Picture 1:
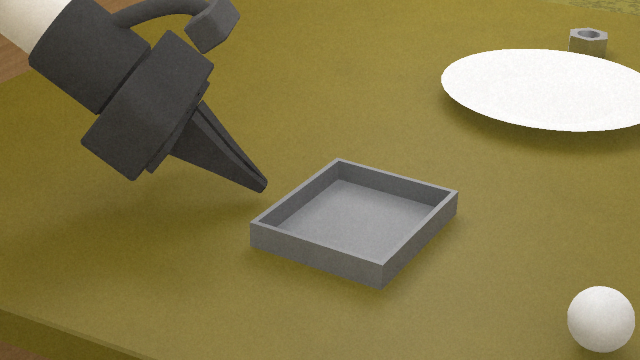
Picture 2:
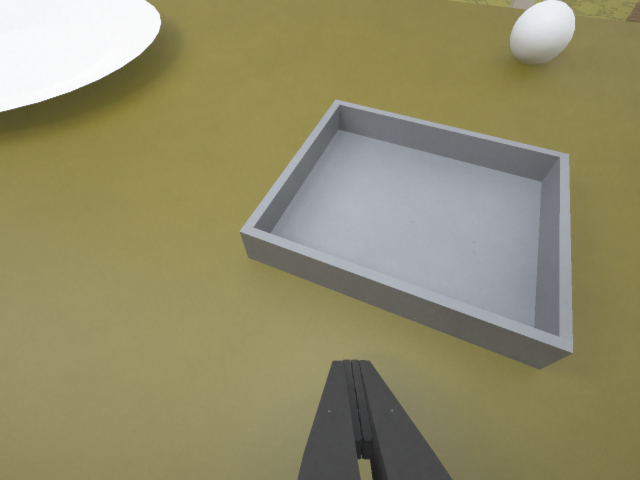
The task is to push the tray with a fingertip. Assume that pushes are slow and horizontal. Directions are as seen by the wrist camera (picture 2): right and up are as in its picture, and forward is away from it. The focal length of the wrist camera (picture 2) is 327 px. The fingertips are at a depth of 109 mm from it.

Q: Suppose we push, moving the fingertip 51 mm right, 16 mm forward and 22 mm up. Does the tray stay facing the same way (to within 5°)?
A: No.
